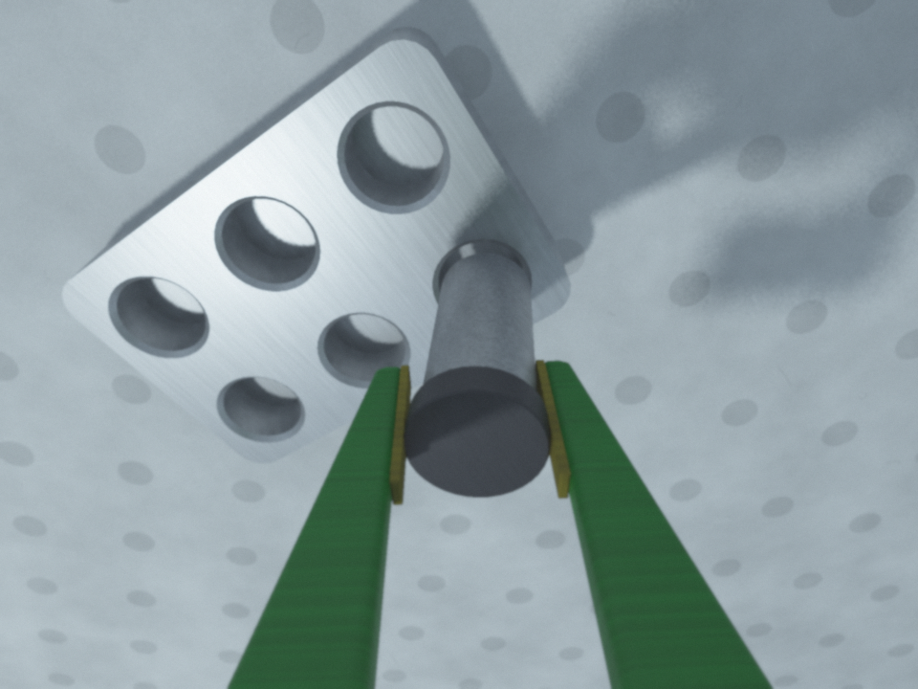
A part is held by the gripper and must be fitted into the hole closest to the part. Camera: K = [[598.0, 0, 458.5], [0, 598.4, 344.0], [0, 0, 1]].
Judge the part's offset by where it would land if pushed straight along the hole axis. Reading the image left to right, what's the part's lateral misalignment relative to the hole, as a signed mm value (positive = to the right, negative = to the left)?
+1.0 mm

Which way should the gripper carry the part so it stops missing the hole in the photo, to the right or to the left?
It should carry it to the left.

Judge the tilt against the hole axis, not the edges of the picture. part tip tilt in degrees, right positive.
5

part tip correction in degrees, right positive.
-5

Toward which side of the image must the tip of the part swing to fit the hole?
Left
